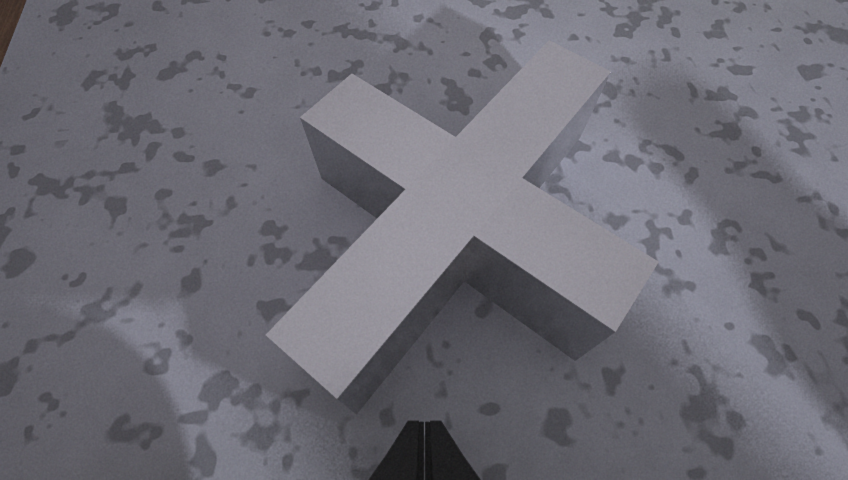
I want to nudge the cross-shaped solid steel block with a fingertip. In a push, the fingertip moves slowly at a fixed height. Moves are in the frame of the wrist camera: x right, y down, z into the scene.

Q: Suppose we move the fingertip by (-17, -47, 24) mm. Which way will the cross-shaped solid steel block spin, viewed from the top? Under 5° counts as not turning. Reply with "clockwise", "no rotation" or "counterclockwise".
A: clockwise
